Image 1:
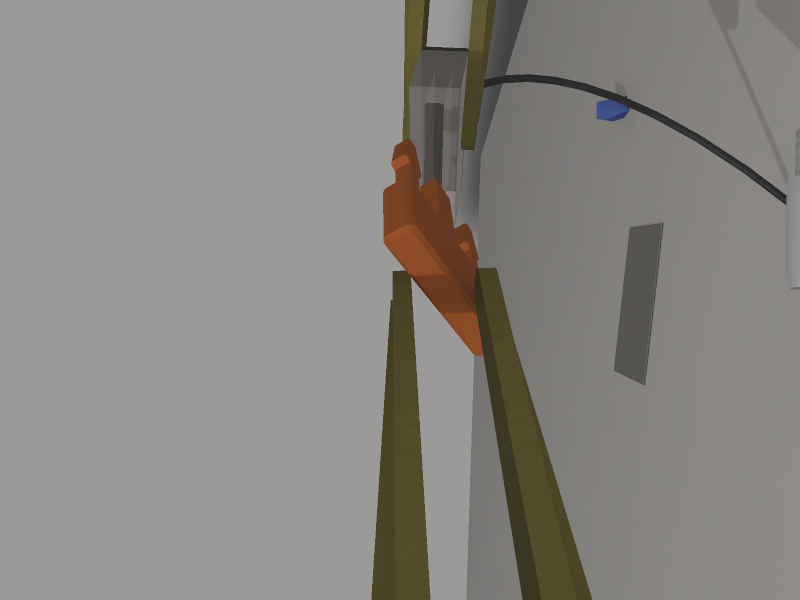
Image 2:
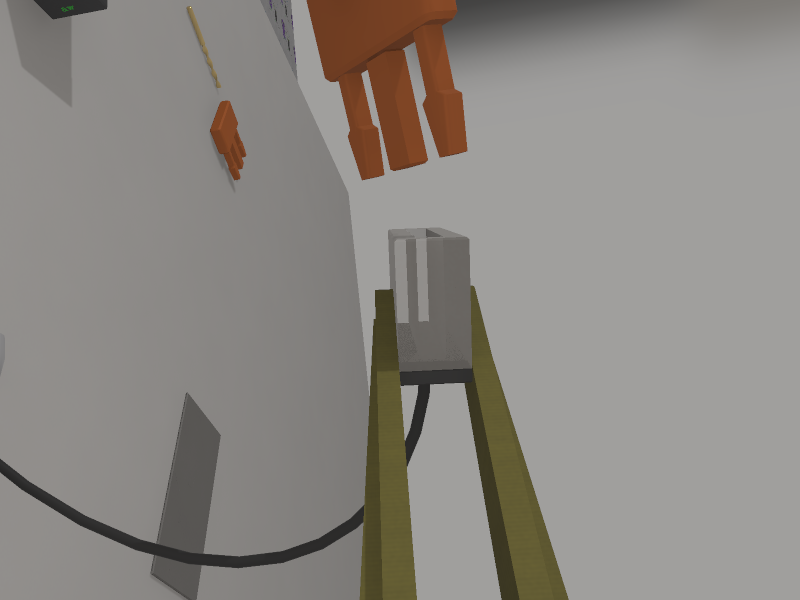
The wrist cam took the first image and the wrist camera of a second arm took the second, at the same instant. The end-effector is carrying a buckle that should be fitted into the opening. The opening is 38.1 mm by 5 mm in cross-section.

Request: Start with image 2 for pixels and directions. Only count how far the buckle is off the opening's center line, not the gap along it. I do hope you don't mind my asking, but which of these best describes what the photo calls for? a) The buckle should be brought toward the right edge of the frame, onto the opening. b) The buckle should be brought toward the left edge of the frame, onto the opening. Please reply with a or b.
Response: a

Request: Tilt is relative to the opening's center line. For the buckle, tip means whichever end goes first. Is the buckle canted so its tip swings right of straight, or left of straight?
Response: Right

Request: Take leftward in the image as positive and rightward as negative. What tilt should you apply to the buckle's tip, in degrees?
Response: 11°

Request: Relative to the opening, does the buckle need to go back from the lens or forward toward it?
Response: Back from the lens, 1.2 mm.

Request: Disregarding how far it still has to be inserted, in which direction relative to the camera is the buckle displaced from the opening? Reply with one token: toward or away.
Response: toward
